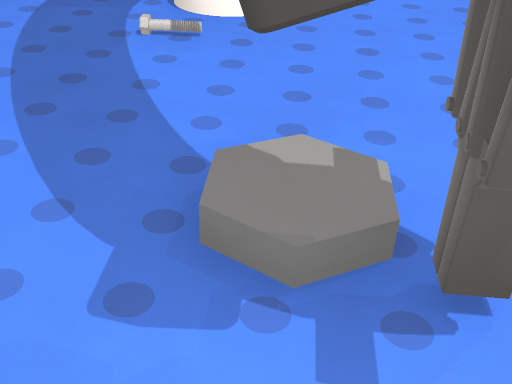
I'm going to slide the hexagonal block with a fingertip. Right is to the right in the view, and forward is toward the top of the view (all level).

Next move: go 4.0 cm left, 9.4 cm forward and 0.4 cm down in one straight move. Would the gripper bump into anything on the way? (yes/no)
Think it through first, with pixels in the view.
Path of the gripper's tip: [469, 277] to [319, 146]
Height above the table: 0.9 cm to 0.5 cm
After 2.5 cm, a finger hits the hexagonal block at [393, 234].
Answer: yes
